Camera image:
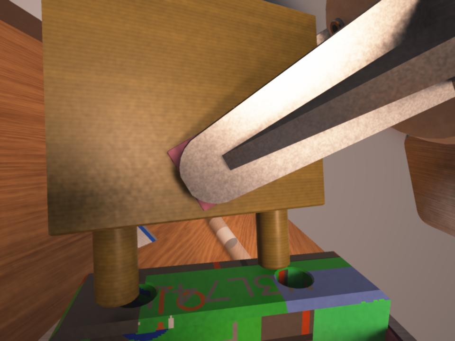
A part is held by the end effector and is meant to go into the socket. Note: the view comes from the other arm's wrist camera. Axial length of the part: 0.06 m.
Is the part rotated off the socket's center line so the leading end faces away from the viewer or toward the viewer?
toward

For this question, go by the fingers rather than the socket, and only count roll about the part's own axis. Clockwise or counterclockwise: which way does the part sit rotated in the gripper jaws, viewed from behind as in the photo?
Counterclockwise

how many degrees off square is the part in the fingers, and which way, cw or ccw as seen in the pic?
16.3° ccw

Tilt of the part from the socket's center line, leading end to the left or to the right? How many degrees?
1.8° right

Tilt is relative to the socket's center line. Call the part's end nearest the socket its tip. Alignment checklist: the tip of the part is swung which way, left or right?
right

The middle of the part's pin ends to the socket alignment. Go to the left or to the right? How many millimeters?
3 mm right

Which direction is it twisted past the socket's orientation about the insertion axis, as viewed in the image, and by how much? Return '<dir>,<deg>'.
counterclockwise,16.3

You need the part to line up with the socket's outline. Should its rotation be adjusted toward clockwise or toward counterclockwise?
It should be adjusted toward clockwise.

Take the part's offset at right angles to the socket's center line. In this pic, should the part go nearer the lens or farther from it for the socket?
Farther

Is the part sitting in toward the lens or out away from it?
in

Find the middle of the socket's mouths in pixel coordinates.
(219, 285)

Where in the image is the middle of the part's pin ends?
(206, 279)

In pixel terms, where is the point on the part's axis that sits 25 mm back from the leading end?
(201, 165)

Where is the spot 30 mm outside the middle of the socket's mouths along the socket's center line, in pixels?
(218, 152)

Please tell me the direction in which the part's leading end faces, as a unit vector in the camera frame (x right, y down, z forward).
[0.04, 1.00, -0.02]

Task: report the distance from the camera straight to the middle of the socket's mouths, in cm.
6.8 cm

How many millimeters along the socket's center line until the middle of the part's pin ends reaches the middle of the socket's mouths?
2 mm

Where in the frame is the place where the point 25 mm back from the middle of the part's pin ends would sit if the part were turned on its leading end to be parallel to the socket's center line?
(204, 166)
